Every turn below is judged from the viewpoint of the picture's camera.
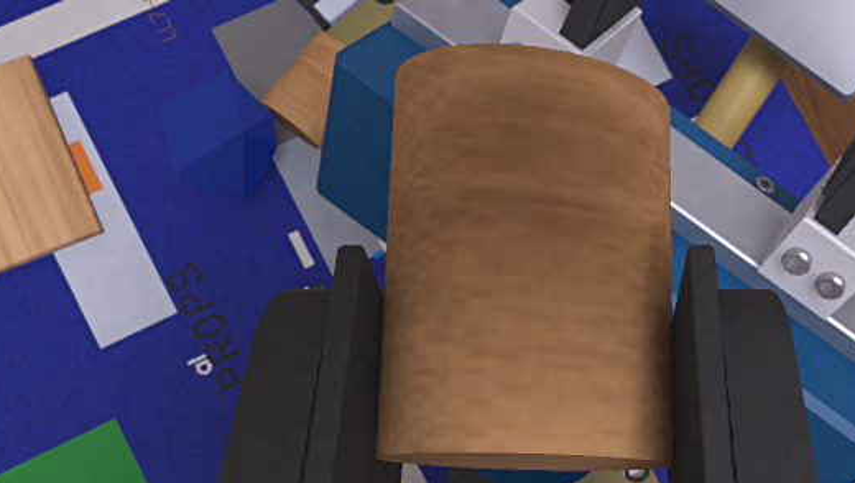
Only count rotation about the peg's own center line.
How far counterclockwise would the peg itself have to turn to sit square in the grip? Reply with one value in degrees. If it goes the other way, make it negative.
19
